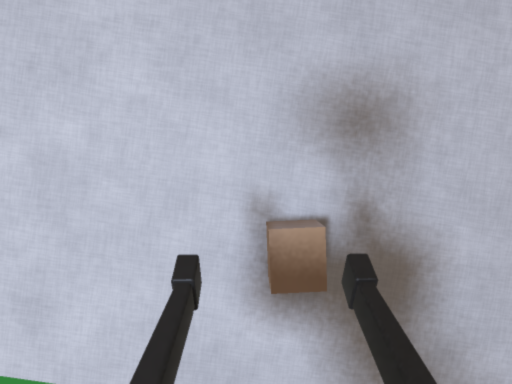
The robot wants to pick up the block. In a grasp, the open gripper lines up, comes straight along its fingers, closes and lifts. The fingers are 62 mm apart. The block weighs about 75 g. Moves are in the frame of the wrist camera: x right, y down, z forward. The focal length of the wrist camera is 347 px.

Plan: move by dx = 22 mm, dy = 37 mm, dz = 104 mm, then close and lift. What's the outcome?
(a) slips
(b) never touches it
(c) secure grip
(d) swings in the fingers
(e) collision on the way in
b

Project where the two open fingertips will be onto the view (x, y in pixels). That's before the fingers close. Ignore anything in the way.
(254, 288) and (338, 288)

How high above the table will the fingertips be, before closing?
47 mm

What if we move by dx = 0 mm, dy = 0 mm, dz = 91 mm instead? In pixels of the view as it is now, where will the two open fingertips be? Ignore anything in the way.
(221, 240) and (310, 239)
